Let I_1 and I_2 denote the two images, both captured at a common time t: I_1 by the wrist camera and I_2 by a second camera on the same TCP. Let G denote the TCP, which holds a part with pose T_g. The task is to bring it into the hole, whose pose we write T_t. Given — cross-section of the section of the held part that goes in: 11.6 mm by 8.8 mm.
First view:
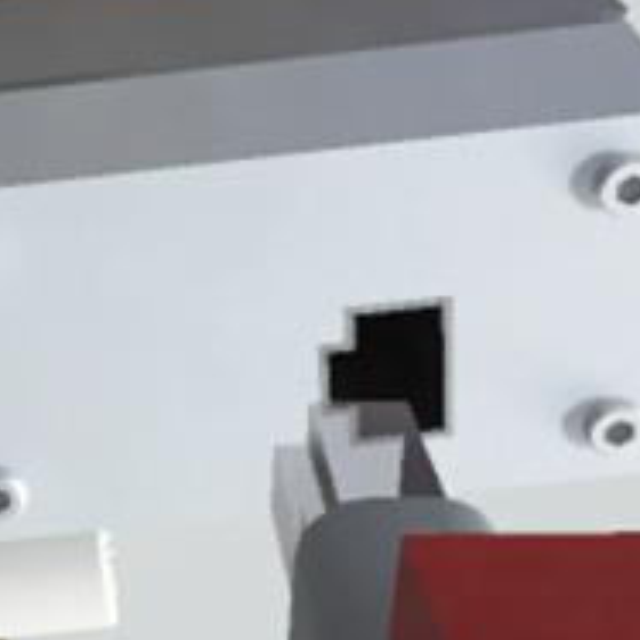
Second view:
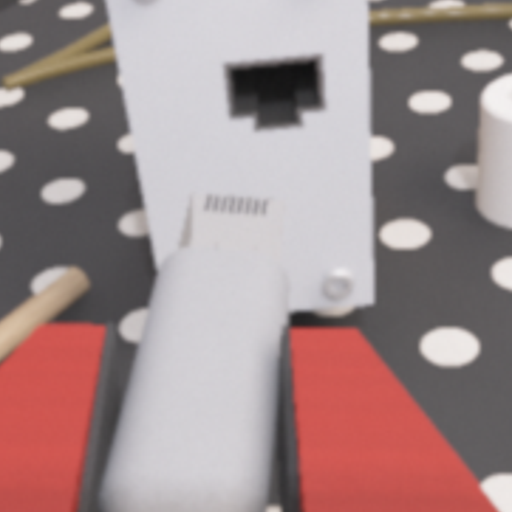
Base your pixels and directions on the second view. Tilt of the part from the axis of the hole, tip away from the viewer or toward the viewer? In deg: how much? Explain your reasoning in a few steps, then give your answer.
Tip at (237, 217)
30 mm back along its center line: (208, 377)
If it were straight, that would be at (237, 375)
The difference has a component of 1.6 px away from the viewer
At about 7.05 px/mm, that's 1.6 / 7.05 = 0.2 mm
Its tail end leans asin(0.2 / 30) = 0° that way
Final answer: 0°
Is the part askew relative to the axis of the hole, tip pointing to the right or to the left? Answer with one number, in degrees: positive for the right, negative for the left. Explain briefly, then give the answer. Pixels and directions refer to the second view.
Tip at (237, 217)
30 mm back along its center line: (208, 377)
If it were straight, that would be at (237, 375)
The difference has a component of 29.3 px to the left
At about 9.56 px/mm, that's 29.3 / 9.56 = 3.1 mm
Its tail end leans asin(3.1 / 30) = 6° that way, so its tip points to the right
Final answer: 6
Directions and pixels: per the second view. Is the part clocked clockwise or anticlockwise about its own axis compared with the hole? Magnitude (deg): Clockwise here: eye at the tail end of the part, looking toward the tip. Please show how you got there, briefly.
Across its tip, its midline runs from (192, 213) to (283, 220)
Matched to the hole, that would run from (192, 218) to (283, 215)
So it's rolled about 7° clockwise
Final answer: Clockwise, 7°
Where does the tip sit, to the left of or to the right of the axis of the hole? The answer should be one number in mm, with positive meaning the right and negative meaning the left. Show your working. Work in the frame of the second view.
Tip at (237, 217), hole at (275, 87)
Gap along the axis ≈ 20.6 mm
Pushed straight in, it lands at (237, 137)
Its miss has a component of 39.2 px to the left
Scale that way ≈ 7.16 px/mm
Offset = 39.2 / 7.16 = 5.5 mm
Final answer: -5.5
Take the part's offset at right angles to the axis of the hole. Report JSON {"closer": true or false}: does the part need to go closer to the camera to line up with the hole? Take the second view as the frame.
{"closer": true}
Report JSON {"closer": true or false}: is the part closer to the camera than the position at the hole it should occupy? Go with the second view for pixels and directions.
{"closer": false}
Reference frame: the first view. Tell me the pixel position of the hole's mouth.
(399, 373)
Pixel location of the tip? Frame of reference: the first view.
(351, 473)
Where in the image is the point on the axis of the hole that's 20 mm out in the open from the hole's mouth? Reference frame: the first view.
(454, 525)
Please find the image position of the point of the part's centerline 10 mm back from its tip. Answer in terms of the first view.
(377, 553)
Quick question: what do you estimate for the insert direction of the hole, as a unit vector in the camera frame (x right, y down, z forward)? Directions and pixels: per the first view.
[-0.02, -0.49, 0.87]
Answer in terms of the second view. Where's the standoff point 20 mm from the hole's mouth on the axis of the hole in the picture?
(279, 161)
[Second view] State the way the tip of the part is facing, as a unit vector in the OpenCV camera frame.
[0.11, -0.65, 0.75]
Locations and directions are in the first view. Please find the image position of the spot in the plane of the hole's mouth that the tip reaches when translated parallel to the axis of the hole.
(307, 320)
